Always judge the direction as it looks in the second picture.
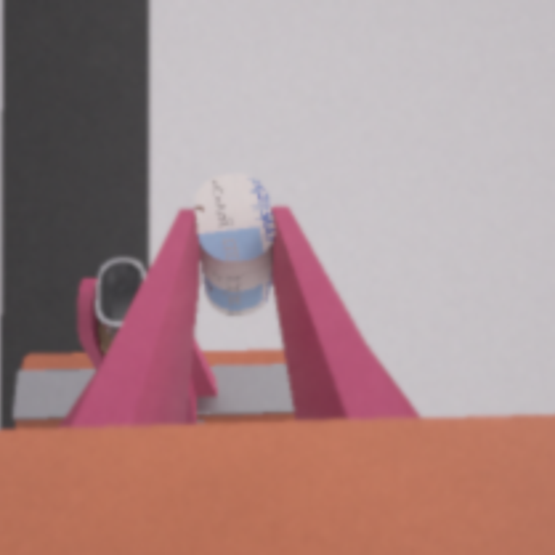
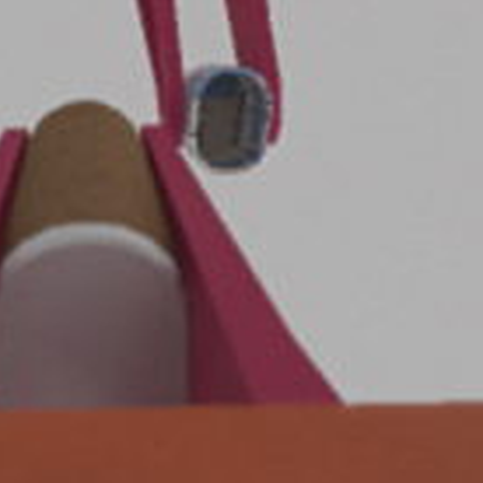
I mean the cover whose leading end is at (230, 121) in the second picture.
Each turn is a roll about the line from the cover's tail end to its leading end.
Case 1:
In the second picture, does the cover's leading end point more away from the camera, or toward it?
toward

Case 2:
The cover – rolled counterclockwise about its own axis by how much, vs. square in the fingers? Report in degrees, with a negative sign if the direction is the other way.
-6.3

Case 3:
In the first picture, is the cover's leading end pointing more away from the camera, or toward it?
away
